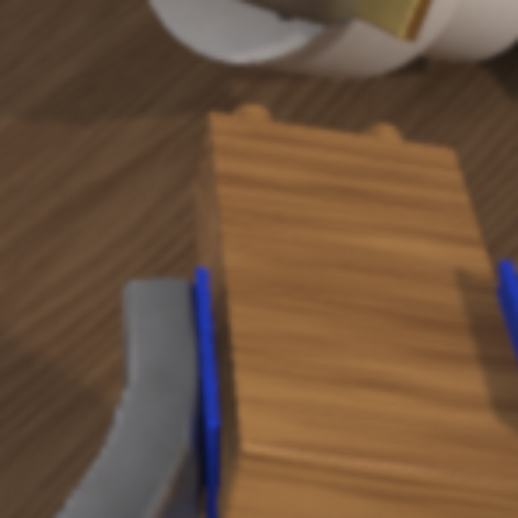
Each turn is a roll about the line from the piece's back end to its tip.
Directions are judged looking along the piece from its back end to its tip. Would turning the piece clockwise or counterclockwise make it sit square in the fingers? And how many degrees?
11° counterclockwise
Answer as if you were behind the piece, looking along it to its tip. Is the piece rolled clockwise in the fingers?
Yes
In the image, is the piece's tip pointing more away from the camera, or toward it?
Away
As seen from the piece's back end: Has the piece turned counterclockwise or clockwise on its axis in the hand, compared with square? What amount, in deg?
11° clockwise
